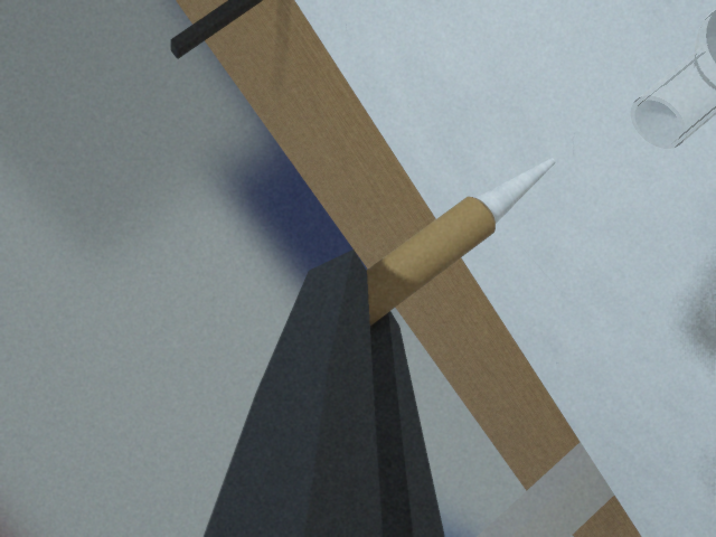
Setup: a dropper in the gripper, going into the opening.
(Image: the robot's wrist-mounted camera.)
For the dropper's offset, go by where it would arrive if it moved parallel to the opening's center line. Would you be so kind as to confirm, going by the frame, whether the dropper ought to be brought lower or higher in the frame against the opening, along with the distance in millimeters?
Lower, 9 mm
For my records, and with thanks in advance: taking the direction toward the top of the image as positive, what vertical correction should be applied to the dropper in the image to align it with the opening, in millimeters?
-9 mm
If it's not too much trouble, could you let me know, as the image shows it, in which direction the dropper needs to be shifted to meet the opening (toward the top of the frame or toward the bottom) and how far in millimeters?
Toward the bottom of the frame, 9 mm
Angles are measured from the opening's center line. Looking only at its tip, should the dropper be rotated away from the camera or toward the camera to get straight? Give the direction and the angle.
Toward the camera, 2°
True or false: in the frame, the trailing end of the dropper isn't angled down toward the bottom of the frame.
True
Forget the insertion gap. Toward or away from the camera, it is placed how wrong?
Too much toward the camera
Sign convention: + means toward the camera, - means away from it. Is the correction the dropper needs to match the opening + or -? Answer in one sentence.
The correction is -.
